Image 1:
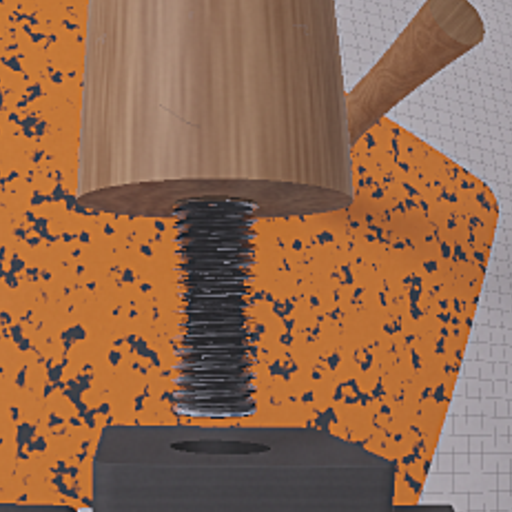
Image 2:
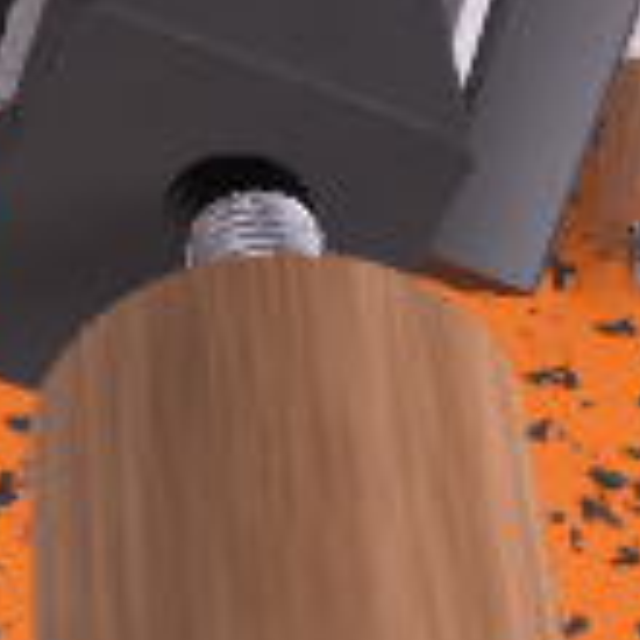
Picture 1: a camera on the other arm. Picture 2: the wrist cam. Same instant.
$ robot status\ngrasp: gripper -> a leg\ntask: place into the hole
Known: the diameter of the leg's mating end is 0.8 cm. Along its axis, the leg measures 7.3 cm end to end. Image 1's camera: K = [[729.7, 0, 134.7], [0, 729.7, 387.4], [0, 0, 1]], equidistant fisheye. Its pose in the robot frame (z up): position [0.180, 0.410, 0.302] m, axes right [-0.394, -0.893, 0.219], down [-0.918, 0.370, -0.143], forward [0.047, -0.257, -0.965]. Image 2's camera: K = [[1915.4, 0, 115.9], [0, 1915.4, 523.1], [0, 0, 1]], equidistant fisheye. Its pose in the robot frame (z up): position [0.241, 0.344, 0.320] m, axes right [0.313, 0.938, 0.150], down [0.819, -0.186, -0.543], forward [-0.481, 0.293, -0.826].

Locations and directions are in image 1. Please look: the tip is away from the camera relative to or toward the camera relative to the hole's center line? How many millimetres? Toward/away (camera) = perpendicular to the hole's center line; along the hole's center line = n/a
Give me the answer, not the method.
Toward, 0.9 mm
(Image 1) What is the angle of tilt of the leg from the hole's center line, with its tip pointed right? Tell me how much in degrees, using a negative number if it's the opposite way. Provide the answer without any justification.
+0.8
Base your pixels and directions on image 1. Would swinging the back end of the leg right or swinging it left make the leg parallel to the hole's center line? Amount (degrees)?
Right, 0.8°
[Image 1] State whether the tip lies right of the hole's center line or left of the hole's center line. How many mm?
Left, 0.6 mm
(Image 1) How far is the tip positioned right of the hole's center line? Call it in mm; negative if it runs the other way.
-0.6
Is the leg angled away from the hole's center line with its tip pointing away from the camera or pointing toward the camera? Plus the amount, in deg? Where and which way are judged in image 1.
Away, 3.0°
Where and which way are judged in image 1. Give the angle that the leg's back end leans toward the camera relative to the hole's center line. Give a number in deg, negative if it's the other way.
+3.0
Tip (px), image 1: [214, 412]
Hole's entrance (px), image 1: [219, 446]
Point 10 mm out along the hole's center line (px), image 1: [222, 339]
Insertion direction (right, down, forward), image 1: [-0.02, 1.00, 0.06]
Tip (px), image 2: [254, 244]
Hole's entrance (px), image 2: [236, 218]
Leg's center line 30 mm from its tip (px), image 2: [292, 611]
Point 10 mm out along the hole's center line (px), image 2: [239, 323]
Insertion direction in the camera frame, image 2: [0.03, -0.70, 0.71]
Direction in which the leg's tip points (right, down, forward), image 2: [0.00, -0.67, 0.74]
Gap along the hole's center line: 3.3 mm
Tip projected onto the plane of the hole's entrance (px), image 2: [252, 211]
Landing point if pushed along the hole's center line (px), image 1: [213, 448]
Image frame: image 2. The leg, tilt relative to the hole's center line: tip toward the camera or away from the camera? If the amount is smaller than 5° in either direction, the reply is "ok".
ok
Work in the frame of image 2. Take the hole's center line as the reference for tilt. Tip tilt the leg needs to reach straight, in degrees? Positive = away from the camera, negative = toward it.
-2.1°
